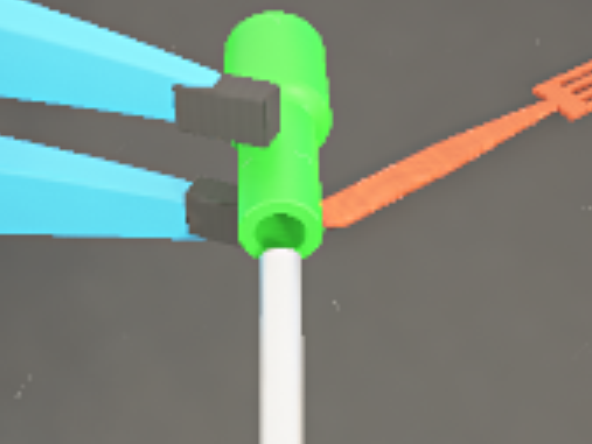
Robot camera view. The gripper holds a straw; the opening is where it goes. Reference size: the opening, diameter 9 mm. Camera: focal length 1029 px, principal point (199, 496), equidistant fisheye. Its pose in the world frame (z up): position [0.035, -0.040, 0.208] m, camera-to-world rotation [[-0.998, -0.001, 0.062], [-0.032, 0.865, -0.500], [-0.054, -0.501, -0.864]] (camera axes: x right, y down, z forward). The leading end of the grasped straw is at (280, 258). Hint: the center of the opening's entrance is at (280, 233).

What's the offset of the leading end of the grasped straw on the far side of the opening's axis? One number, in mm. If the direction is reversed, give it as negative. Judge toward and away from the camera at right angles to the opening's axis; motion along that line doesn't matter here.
4.6
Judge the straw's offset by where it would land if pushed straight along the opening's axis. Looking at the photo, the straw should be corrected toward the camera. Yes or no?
Yes
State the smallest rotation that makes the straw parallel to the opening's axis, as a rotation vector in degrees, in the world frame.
[20, 0, 1]
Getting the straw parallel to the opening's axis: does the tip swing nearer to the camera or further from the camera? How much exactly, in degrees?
Further, 20°
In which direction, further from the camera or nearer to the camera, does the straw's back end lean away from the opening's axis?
Further
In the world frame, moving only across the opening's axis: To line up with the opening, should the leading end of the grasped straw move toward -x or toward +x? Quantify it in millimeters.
+x, 0.1 mm
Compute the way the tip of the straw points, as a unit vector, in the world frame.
[-0.01, -0.97, 0.26]
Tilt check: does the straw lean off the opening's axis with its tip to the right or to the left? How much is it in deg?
Right, 1°
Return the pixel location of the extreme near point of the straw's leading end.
(280, 248)
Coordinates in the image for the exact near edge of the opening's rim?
(279, 213)
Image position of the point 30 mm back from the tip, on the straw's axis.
(280, 421)
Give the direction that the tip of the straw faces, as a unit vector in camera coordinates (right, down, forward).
[0.03, -0.97, 0.26]
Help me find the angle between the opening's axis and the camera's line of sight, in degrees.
40°
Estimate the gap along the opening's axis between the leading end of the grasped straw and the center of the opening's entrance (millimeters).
1.3 mm
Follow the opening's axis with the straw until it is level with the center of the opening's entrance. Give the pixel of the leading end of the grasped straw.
(280, 253)
